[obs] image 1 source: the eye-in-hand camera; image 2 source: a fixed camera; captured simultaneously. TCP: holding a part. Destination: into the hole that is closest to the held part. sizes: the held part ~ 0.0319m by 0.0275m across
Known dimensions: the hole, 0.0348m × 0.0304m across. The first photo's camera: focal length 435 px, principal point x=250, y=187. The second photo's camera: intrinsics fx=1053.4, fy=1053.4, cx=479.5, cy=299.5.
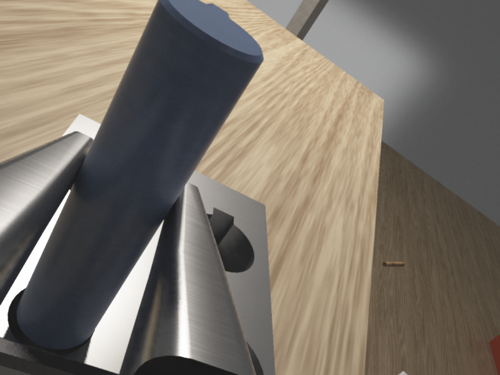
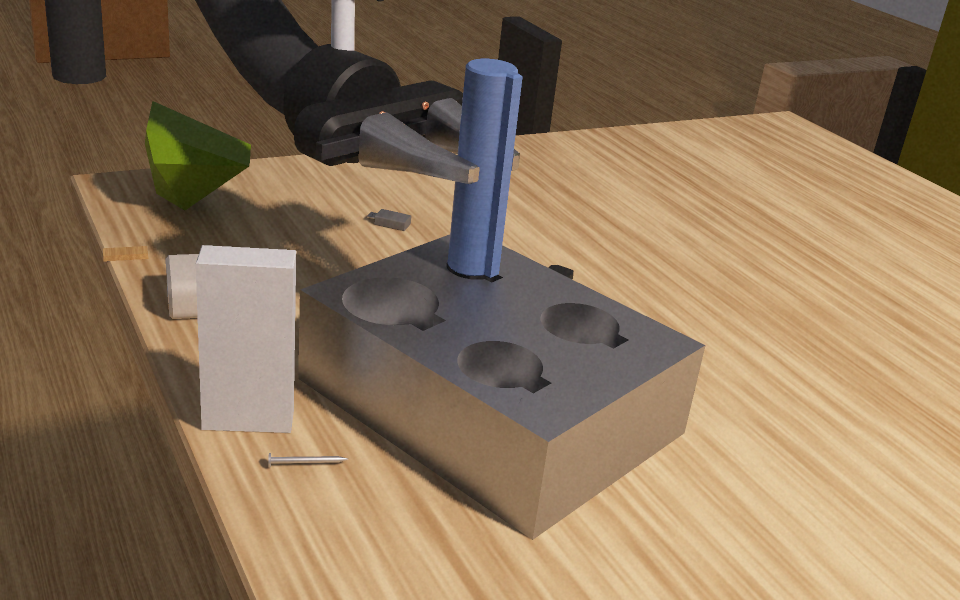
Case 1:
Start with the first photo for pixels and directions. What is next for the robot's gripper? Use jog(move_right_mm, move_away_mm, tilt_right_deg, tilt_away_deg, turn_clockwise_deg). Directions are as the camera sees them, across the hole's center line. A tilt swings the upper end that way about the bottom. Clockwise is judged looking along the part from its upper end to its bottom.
jog(-1.0, 0.2, 0, 0, 0)
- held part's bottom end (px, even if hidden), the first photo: x=57, y=315
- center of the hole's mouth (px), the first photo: x=54, y=316
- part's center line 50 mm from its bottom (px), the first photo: x=109, y=221
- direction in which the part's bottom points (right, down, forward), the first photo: [-0.52, 0.71, 0.47]
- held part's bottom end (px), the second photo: x=471, y=265
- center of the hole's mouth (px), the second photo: x=472, y=267
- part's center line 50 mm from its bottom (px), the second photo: x=479, y=185
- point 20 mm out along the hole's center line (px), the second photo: x=475, y=235
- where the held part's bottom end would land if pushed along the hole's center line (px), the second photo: x=471, y=267
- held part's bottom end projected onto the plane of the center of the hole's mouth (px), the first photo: x=56, y=317
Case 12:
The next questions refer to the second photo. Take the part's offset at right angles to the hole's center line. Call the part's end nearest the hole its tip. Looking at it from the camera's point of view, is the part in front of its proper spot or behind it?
front
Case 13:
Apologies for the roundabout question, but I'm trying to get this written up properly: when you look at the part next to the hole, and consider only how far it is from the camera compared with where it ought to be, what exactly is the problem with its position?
It's too close to the camera
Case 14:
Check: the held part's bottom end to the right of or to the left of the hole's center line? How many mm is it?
left, 1 mm
